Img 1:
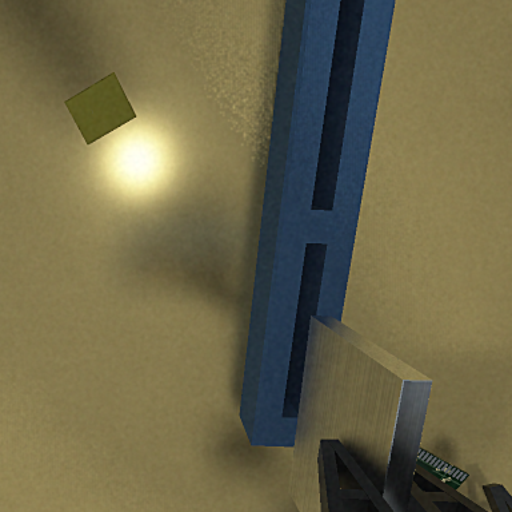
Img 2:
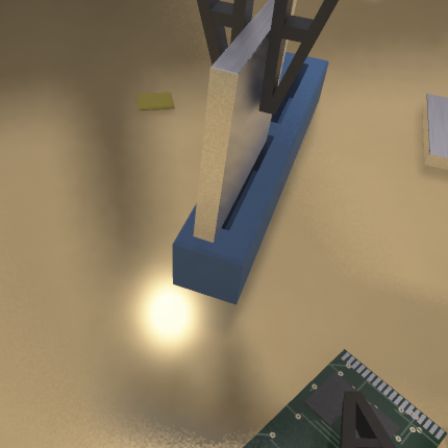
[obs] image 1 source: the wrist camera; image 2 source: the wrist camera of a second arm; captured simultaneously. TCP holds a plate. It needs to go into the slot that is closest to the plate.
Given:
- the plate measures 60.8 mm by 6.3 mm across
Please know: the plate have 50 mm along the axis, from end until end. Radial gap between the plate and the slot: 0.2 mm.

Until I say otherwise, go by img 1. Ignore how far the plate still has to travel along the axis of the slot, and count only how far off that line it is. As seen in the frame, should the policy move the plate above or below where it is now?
Above
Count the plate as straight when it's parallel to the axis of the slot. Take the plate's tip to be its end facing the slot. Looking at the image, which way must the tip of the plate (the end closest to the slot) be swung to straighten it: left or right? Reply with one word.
right
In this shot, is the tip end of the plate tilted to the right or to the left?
It's tilted to the left.
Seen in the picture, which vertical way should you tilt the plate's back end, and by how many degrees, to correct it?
Down, 3°
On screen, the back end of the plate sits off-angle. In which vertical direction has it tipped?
Up
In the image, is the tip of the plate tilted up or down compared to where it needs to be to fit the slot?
down
